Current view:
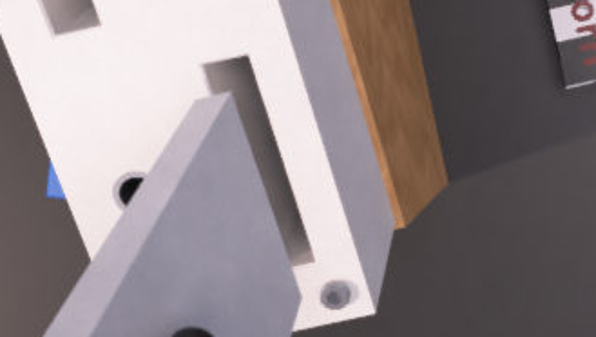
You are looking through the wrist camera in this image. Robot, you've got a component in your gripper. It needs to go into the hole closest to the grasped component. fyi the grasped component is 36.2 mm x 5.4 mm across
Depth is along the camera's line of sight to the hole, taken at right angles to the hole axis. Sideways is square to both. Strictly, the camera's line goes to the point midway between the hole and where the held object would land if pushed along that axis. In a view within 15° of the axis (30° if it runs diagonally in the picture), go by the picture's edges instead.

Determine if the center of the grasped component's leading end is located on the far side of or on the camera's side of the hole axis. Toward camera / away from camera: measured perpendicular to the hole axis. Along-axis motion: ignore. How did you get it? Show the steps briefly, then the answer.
Tip at [251, 201], hole at [260, 167]
Gap along the axis ≈ 13.9 mm
Pushed straight in, it lands at [270, 162]
Its miss has a component of 8.9 px towards the camera
Scale that way ≈ 5.54 px/mm
Offset = 8.9 / 5.54 = 1.6 mm
Answer: Camera's side
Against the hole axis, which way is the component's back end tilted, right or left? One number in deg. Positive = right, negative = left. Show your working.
Tip at [251, 201]
20 mm back along its center line: [220, 272]
If it were straight, that would be at [217, 269]
The difference has a component of 3.7 px right
At about 7.54 px/mm, that's 3.7 / 7.54 = 0.5 mm
Its back end leans asin(0.5 / 20) = 1° that way, so its tip points left
Answer: 1
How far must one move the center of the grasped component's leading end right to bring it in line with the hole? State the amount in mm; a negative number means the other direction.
-1.0
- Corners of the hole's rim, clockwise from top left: [201, 65], [247, 55], [315, 263], [272, 272]
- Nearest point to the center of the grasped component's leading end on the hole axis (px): [240, 207]
